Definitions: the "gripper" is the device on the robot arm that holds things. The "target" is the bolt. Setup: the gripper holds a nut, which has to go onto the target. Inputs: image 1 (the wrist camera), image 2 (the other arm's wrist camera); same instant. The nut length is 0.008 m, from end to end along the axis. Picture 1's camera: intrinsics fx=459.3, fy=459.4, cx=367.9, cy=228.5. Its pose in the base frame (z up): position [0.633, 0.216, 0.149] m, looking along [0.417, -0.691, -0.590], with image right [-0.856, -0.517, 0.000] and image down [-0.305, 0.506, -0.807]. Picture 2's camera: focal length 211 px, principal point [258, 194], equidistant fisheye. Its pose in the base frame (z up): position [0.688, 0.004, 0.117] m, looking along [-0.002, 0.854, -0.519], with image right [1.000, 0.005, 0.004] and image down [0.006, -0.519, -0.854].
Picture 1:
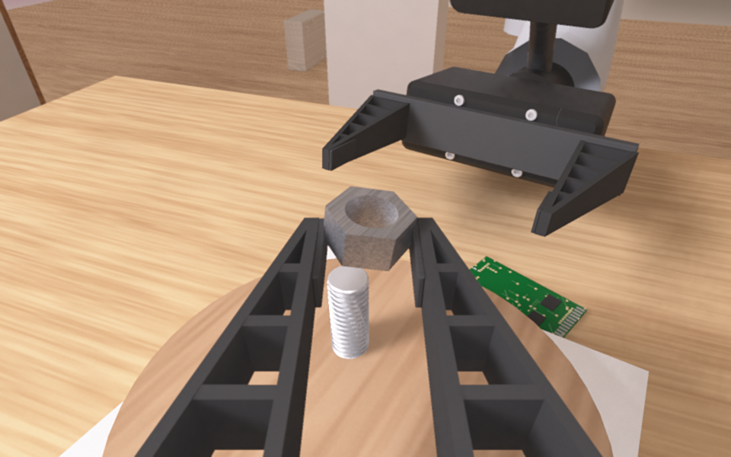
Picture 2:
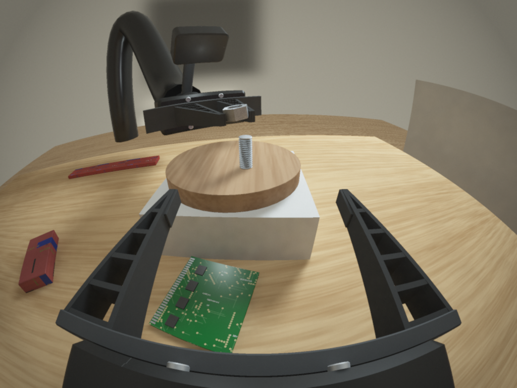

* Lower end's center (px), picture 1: [366, 243]
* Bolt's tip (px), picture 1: [348, 277]
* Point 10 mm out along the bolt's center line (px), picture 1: [346, 243]
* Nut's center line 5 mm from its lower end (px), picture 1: [369, 224]
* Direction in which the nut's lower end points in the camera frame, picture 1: [-0.13, 0.77, 0.62]
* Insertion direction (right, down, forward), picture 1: [0.00, 0.81, 0.59]
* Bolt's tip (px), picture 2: [245, 136]
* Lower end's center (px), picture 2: [237, 118]
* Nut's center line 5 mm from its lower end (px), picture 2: [235, 111]
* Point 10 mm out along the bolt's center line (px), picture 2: [245, 123]
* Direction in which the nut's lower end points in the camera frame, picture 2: [0.13, 0.83, 0.54]
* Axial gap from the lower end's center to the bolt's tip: 13.2 mm
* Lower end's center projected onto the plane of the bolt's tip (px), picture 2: [237, 136]
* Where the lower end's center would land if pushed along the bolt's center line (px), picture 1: [366, 289]
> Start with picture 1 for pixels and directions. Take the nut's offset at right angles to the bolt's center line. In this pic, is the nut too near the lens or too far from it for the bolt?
Too near
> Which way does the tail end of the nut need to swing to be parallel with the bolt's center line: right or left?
Left
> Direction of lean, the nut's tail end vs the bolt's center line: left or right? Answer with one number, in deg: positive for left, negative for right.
-8
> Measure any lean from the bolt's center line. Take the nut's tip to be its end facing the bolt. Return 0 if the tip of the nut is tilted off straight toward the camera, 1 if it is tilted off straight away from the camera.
1
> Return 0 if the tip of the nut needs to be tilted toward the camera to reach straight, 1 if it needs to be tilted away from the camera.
0
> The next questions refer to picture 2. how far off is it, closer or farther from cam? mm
farther, 1.6 mm
